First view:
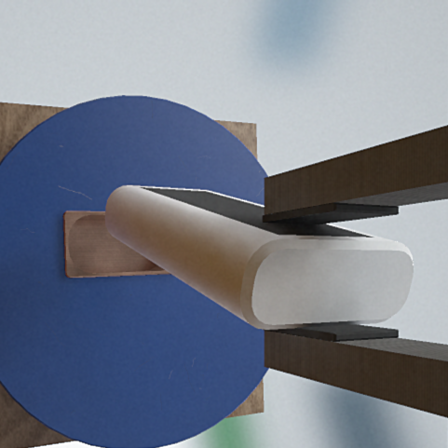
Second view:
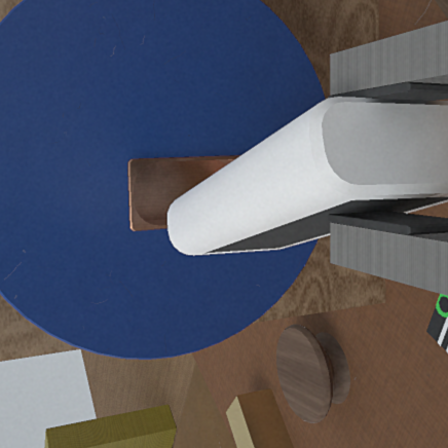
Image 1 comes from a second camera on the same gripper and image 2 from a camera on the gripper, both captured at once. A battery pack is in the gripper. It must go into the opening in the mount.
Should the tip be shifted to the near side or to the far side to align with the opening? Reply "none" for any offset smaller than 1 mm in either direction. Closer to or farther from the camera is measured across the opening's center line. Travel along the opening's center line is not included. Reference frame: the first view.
near side

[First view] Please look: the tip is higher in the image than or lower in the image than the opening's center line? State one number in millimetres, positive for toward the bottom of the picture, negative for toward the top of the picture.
-7.5

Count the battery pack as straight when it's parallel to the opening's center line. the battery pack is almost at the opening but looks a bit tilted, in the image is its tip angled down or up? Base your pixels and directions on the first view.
its tip is angled up.

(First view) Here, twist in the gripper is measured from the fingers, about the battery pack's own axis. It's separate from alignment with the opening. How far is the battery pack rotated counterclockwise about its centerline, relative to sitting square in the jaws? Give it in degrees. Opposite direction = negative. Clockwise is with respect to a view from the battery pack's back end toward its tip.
0

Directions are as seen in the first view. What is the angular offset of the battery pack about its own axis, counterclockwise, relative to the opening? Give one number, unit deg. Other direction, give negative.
-2

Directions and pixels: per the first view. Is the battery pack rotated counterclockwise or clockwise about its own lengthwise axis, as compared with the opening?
clockwise

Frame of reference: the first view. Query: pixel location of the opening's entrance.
[127, 243]

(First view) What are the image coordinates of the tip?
[164, 214]

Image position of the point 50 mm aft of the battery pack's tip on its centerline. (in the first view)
[248, 249]

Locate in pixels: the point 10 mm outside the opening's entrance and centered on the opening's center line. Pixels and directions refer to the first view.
[136, 242]

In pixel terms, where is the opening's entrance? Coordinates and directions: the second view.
[196, 191]

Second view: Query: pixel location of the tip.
[231, 223]

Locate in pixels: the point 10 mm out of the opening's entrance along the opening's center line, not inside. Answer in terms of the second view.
[207, 193]

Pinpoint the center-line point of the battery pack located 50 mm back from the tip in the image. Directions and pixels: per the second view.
[321, 184]

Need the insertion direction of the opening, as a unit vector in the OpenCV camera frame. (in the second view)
[-0.37, -0.01, 0.93]

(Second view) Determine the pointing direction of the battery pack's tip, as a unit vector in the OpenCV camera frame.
[-0.34, 0.26, 0.90]

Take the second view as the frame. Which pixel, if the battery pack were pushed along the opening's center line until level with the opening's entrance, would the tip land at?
[193, 214]

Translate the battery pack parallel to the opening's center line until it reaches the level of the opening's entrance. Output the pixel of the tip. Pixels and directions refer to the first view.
[130, 222]
